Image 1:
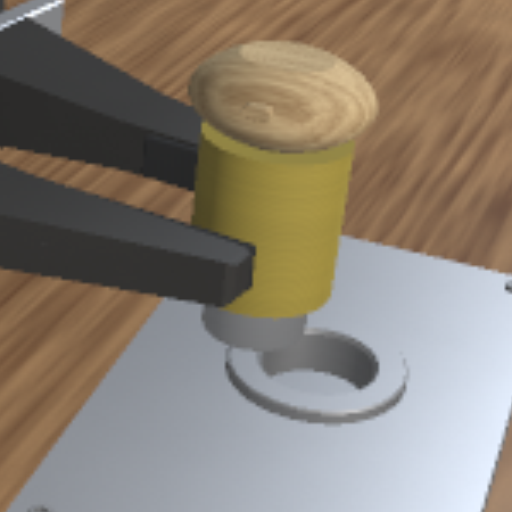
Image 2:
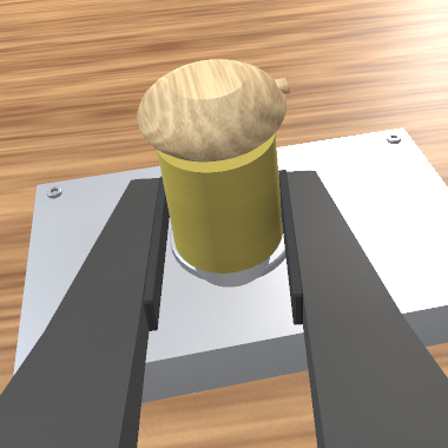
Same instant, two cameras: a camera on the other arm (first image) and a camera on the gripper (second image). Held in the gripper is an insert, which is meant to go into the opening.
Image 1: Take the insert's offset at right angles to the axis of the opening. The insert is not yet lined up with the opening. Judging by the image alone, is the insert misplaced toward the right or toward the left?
Toward the left
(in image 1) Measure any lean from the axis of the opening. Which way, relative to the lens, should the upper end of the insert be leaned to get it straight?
Toward the lens
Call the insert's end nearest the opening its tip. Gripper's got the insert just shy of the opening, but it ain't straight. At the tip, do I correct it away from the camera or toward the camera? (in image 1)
Away
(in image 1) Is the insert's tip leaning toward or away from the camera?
It's leaning toward the camera.
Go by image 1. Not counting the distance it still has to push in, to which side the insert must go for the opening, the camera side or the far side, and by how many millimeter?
To the camera side, 5 mm.
